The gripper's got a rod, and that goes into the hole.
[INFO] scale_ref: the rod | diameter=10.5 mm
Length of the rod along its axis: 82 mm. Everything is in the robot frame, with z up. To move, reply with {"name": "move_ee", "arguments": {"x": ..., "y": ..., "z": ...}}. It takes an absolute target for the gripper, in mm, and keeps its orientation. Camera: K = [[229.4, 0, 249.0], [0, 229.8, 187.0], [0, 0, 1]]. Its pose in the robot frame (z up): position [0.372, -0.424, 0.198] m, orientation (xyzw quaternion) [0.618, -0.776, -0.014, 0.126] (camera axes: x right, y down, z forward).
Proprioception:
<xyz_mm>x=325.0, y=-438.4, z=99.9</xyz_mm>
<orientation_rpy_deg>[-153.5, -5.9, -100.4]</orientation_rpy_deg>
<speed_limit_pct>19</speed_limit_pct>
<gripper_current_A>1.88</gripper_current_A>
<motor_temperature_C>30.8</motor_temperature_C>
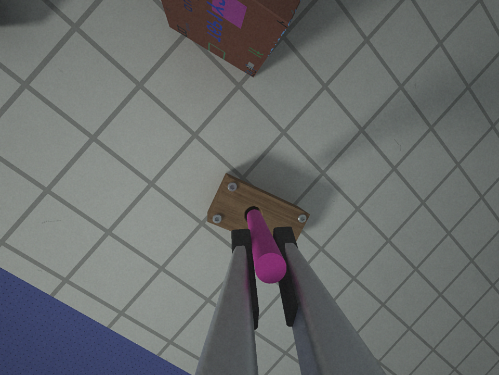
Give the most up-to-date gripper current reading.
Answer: 1.88 A
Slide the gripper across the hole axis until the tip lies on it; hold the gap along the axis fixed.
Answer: {"name": "move_ee", "arguments": {"x": 318.7, "y": -441.0, "z": 99.9}}
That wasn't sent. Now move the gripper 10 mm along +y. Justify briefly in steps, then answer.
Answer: Now at x=325.0, y=-438.4, z=99.9
Move by x=0.0, y=10.0, z=0.0
x: 325.0 + 0.0 = 325.0
y: -438.4 + 10.0 = -428.4
z: 99.9 + 0.0 = 99.9
Final answer: {"name": "move_ee", "arguments": {"x": 325.0, "y": -428.4, "z": 99.9}}
